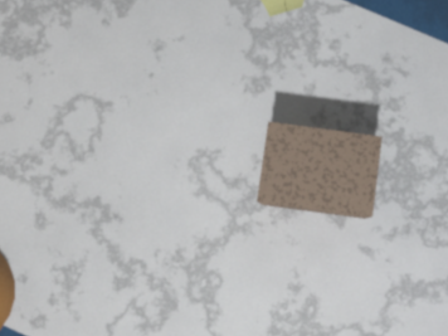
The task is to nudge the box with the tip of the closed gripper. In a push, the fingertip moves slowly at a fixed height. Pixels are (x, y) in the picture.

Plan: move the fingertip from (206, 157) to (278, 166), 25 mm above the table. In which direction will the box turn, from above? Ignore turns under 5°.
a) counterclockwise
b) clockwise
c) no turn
c
